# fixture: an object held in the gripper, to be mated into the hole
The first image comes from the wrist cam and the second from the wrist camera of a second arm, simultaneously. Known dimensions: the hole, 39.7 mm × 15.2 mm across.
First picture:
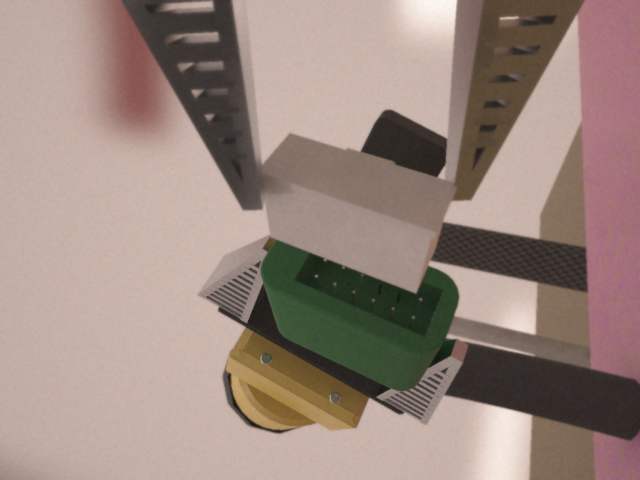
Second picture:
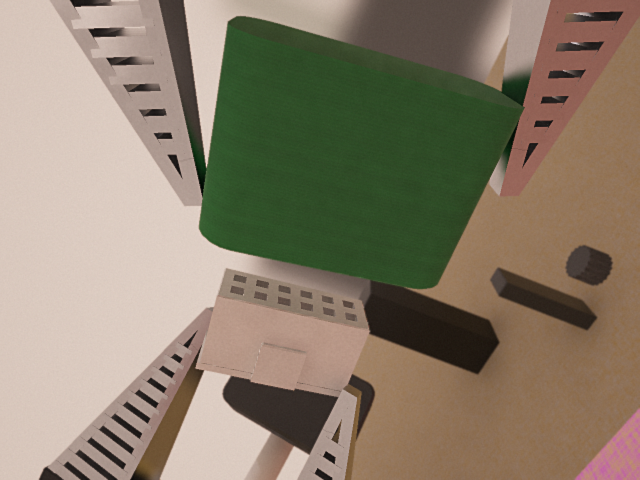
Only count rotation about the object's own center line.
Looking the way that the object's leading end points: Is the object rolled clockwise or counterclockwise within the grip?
clockwise

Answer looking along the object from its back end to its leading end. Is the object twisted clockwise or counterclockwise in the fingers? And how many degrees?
clockwise, 28 deg

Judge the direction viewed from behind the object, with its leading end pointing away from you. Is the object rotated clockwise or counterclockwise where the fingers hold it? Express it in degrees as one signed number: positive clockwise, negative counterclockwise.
+28
